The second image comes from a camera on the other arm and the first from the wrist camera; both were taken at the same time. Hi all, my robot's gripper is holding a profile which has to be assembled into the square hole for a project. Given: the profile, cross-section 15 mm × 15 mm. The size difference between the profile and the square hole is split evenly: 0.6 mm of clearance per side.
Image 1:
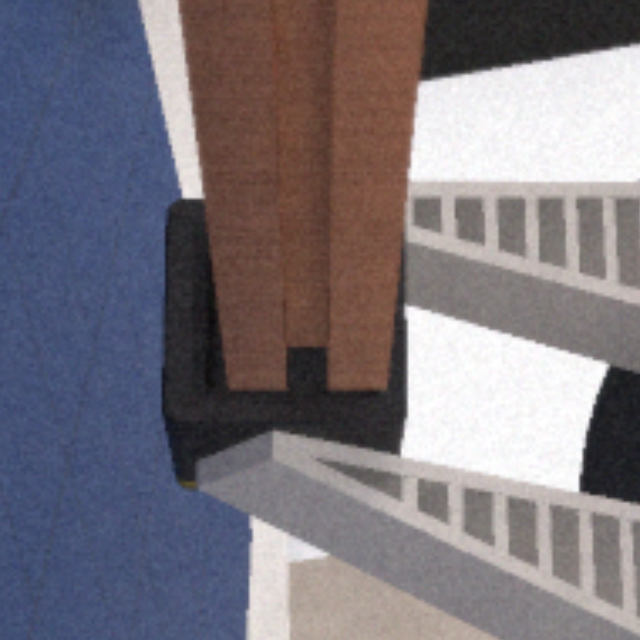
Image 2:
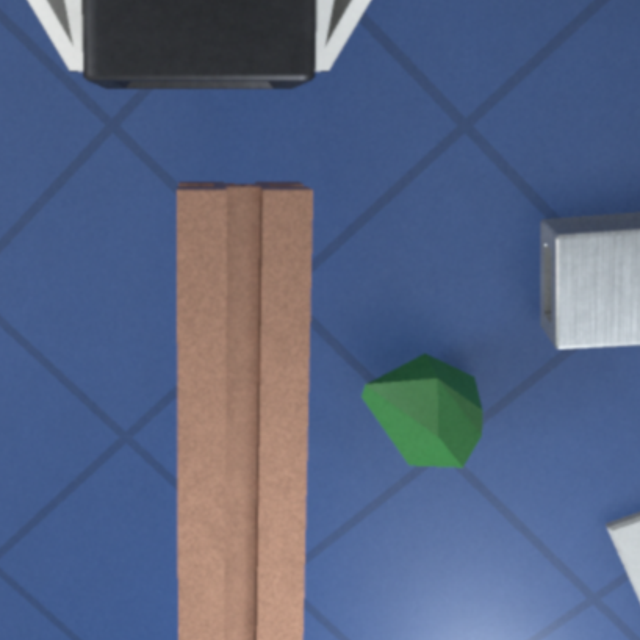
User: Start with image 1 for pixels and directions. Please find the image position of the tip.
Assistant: [307, 314]
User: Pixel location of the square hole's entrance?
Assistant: [285, 309]
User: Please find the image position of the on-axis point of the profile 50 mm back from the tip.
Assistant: [304, 70]
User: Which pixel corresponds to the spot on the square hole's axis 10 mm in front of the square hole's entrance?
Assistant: [284, 272]
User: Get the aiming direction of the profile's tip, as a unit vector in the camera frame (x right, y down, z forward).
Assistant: [0.00, 0.32, 0.95]
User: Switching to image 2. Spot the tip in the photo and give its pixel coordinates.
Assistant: [241, 185]
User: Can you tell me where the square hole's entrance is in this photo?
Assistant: [199, 85]
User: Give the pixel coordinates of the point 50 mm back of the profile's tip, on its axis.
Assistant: [238, 579]
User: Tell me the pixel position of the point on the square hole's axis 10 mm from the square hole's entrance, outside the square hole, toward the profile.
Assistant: [199, 170]
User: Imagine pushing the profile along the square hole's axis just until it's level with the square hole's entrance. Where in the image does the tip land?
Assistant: [242, 84]
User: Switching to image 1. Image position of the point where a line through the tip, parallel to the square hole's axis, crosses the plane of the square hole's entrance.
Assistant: [307, 355]
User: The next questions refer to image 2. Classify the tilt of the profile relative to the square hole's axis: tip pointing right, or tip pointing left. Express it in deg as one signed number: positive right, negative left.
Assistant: 0
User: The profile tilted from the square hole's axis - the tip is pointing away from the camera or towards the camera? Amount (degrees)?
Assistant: 0°
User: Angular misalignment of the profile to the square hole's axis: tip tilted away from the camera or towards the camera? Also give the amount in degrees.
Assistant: 0°
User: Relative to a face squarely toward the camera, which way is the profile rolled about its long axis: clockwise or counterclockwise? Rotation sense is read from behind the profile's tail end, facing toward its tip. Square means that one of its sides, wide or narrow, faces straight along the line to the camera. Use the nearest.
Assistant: Clockwise
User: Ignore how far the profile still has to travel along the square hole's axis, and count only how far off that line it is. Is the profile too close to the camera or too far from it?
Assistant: Too close
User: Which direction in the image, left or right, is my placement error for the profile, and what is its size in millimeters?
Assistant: Right, 5.1 mm
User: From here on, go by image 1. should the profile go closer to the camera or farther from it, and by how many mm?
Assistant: farther from the camera, 5.0 mm
